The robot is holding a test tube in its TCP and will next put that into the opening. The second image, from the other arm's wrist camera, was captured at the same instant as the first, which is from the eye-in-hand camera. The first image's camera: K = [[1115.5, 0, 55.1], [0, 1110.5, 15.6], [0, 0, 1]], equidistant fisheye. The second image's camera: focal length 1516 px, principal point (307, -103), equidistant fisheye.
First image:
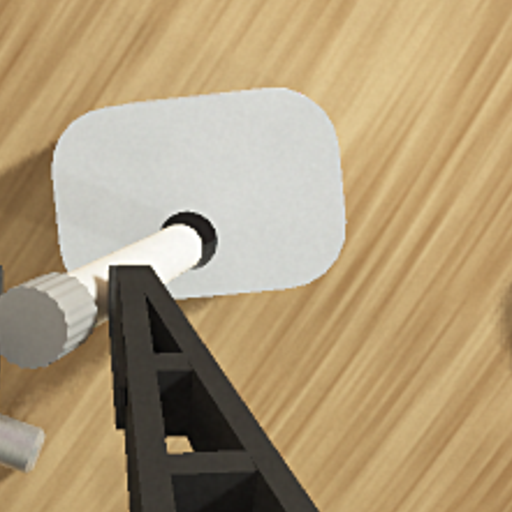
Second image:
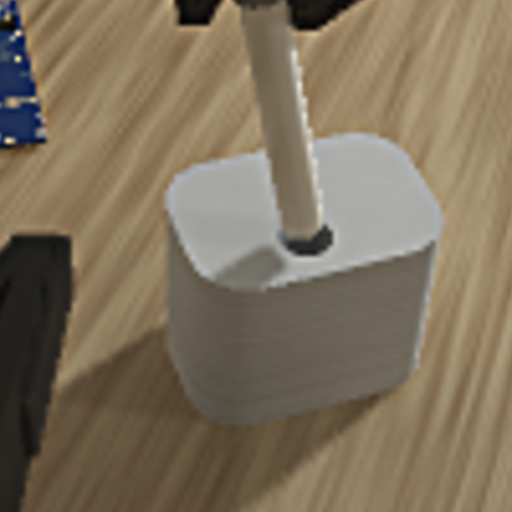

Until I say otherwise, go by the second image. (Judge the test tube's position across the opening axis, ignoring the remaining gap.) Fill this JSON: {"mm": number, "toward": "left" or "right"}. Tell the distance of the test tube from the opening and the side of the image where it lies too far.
{"mm": 0.8, "toward": "left"}

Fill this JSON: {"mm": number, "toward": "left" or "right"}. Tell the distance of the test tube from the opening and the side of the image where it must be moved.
{"mm": 0.8, "toward": "right"}

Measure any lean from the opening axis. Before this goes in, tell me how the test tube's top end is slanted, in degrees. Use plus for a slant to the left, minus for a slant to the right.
+10°

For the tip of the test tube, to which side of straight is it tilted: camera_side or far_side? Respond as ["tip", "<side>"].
["tip", "far_side"]

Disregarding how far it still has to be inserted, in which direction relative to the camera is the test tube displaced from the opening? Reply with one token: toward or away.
toward
